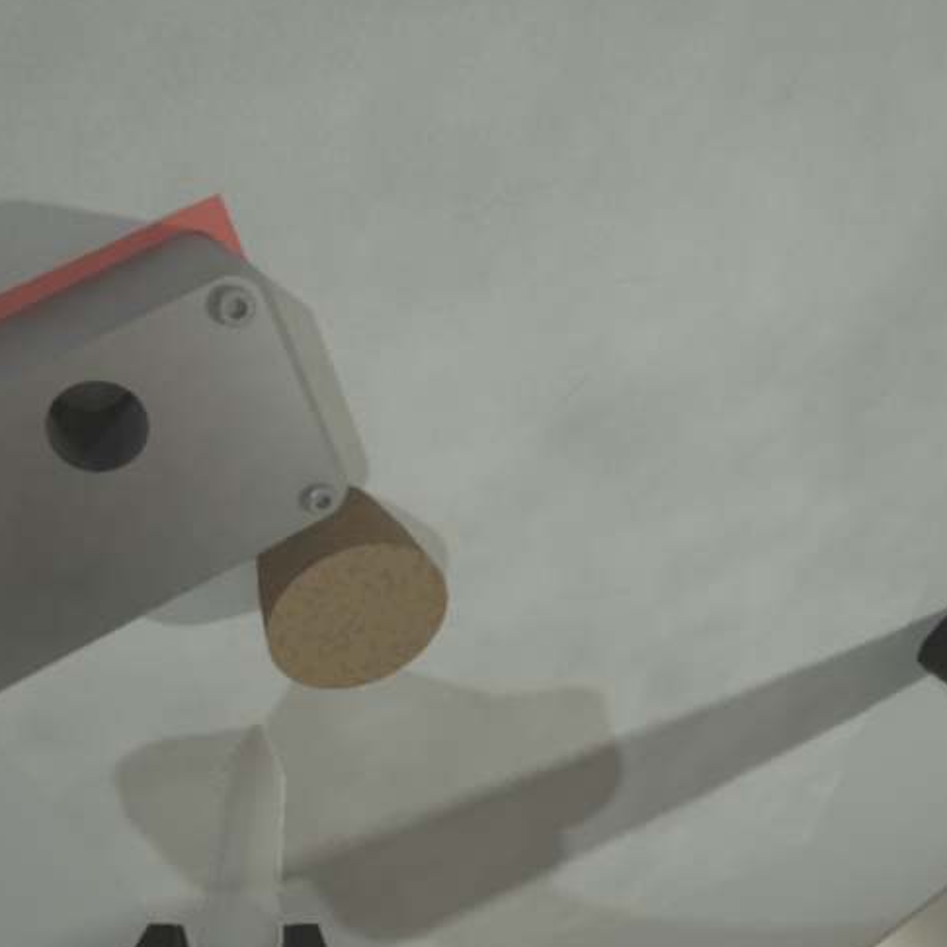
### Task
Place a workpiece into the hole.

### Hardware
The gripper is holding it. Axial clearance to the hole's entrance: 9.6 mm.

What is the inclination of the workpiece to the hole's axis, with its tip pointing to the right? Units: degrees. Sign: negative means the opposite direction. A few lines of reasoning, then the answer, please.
Tip at (257, 727)
30 mm back along its center line: (239, 924)
If it were straight, that would be at (316, 902)
The difference has a component of 80.7 px to the left
At about 7.89 px/mm, that's 80.7 / 7.89 = 10.2 mm
Its rear end leans asin(10.2 / 30) = 20° that way, so its tip points to the right
=> 20

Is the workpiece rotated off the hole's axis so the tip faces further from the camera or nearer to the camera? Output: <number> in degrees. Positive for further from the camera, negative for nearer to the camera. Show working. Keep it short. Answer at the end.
If it were straight, the workpiece would be seen about 51° from end-on
It's seen about 54° from end-on
Its rear end leans 54 - 51 = 3° further from the camera, so its tip points nearer to the camera
=> -3

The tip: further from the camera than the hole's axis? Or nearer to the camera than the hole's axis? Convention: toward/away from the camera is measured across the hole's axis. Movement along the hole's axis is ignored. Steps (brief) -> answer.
Tip at (257, 727), hole at (98, 428)
Gap along the axis ≈ 9.6 mm
Pushed straight in, it lands at (243, 686)
Its miss has a component of 282.3 px further from the camera
Scale that way ≈ 5.13 px/mm
Offset = 282.3 / 5.13 = 55.0 mm
=> Further
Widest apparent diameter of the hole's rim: 104 px
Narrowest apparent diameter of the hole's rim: 91 px
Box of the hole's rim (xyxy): [45, 380, 149, 472]
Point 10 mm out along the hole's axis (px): (104, 461)
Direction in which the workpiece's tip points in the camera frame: [0.00, -0.58, 0.82]
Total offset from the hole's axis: 55.9 mm
